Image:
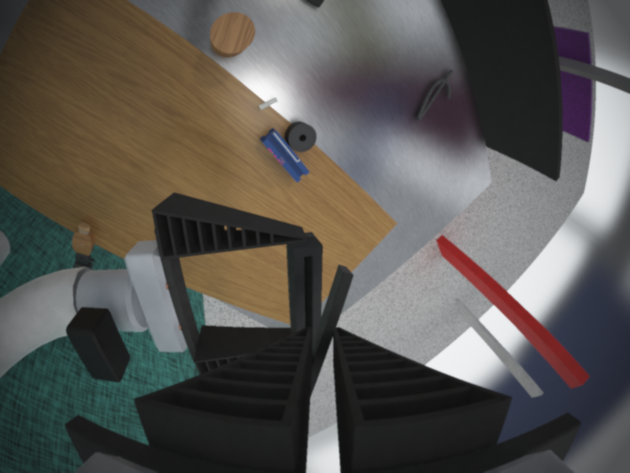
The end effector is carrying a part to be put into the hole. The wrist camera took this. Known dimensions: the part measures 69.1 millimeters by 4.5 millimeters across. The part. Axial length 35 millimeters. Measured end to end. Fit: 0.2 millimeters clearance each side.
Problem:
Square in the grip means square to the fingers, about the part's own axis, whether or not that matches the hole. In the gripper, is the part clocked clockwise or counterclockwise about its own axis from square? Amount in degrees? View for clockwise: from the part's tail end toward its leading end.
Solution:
18° clockwise
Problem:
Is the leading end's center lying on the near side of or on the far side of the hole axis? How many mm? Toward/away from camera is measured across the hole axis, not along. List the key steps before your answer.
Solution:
Leading end at (323, 323), hole at (308, 305)
Gap along the axis ≈ 23.9 mm
Pushed straight in, it lands at (311, 299)
Its miss has a component of 3.6 px to the near side
Scale that way ≈ 1.21 px/mm
Offset = 3.6 / 1.21 = 3.0 mm
So: 3.0 mm to the near side
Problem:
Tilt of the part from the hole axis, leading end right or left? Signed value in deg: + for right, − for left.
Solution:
8
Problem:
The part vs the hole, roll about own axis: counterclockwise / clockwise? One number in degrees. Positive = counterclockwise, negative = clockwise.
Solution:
-20
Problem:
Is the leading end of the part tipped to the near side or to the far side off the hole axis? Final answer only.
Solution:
Far side
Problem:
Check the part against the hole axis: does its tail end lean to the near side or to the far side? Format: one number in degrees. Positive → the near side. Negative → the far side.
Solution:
28
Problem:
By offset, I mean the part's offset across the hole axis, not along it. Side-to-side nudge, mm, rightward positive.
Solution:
-3.1 mm
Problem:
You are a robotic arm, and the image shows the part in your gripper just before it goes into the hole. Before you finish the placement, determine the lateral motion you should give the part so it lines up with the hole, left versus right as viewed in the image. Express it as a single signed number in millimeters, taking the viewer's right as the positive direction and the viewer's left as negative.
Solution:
-3.1 mm
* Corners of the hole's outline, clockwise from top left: (304, 257), (312, 256), (312, 342), (305, 344)
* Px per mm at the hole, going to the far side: 1.2
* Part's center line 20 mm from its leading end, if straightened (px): (335, 346)
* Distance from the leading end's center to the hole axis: 4.3 mm
